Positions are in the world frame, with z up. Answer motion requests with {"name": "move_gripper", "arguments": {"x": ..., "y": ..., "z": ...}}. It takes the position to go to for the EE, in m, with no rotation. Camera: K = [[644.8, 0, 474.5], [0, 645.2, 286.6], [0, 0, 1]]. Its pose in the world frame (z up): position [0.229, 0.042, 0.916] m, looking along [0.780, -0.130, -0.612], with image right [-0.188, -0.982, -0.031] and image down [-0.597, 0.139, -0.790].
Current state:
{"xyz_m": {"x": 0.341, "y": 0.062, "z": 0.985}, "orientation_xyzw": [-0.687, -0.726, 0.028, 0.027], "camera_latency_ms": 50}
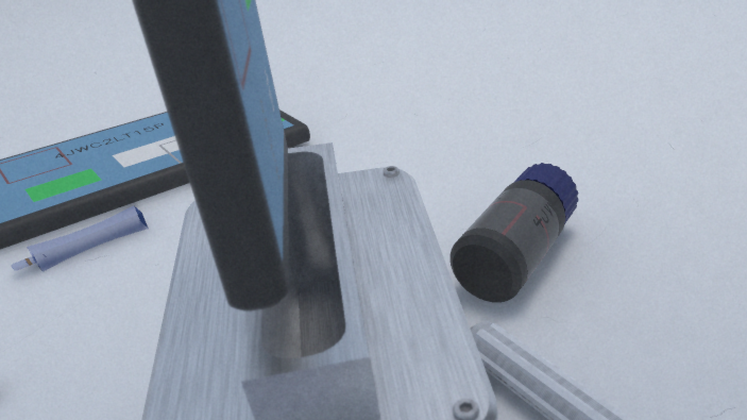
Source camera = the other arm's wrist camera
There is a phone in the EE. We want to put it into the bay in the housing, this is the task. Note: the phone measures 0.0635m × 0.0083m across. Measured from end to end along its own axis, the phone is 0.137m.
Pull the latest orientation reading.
[-0.687, -0.726, 0.028, 0.027]
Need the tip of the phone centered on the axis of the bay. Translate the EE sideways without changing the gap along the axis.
{"name": "move_gripper", "arguments": {"x": 0.341, "y": 0.057, "z": 0.985}}
